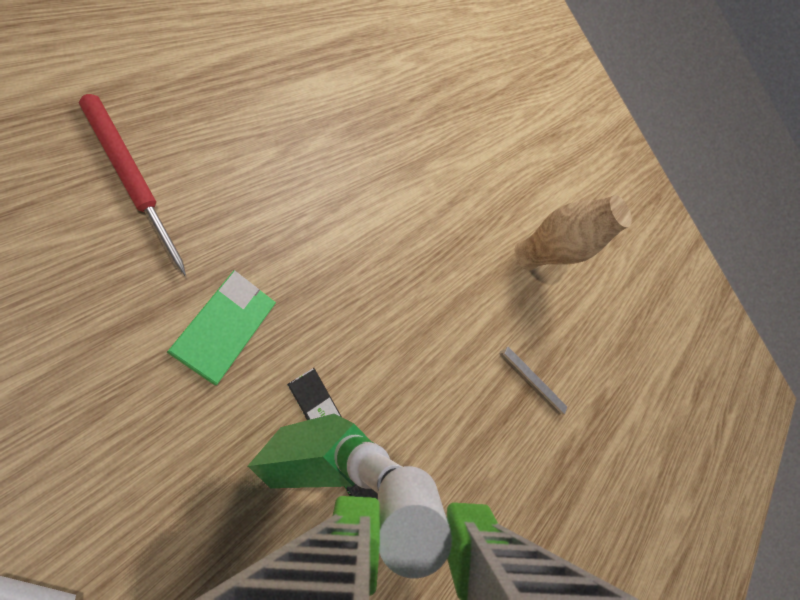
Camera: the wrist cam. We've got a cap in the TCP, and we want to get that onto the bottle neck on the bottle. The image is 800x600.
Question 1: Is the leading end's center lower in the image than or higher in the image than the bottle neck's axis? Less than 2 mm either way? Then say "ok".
ok
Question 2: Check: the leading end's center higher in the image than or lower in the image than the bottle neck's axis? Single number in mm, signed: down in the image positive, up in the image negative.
+1
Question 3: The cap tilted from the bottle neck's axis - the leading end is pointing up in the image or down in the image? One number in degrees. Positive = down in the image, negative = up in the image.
-5
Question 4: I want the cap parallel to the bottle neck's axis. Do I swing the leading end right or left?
Left
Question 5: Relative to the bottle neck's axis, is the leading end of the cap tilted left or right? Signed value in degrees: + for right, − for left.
+19
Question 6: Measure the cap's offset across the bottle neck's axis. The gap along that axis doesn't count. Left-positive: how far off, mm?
-1 mm
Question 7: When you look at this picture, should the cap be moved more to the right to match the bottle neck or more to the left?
left
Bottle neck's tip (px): (393,482)
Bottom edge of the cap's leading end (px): (407,525)
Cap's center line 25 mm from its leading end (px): (414,536)
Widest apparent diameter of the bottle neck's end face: 37 px
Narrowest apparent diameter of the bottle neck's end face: 32 px
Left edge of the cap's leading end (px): (378,495)
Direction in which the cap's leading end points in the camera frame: [-0.04, 0.00, 1.00]
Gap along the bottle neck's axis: 9 mm
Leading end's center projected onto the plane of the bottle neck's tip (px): (395,487)
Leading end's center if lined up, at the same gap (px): (405,491)
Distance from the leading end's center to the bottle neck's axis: 1 mm
